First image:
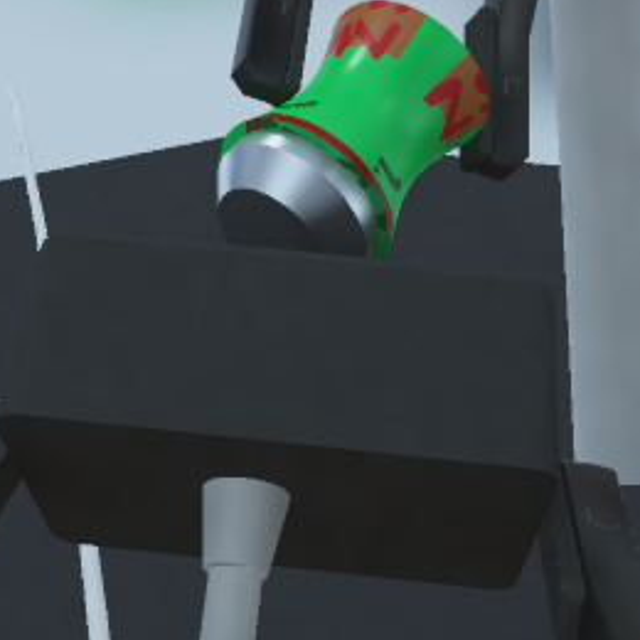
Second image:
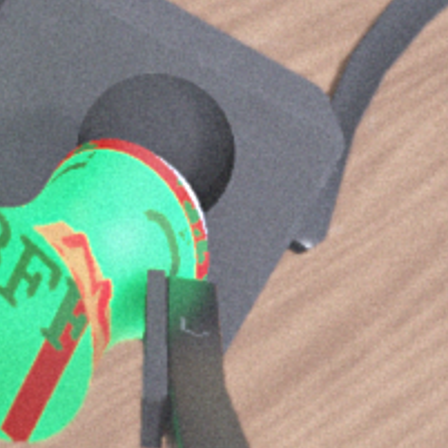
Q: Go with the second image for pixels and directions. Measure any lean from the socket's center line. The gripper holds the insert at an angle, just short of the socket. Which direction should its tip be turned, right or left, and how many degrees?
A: Left, 29 degrees
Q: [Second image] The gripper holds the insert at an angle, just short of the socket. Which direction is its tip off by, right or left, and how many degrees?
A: Right, 29 degrees
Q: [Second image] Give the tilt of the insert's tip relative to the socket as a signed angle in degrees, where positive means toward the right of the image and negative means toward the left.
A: +29°
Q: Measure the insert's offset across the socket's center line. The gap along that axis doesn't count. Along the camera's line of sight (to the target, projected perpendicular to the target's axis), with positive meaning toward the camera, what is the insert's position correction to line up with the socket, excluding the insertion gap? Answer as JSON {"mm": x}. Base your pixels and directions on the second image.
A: {"mm": 4.2}
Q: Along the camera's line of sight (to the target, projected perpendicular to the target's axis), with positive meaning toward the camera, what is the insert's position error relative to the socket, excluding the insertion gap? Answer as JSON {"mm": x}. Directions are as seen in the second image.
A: {"mm": -4.2}
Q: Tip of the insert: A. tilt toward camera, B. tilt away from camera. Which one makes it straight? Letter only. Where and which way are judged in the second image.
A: A
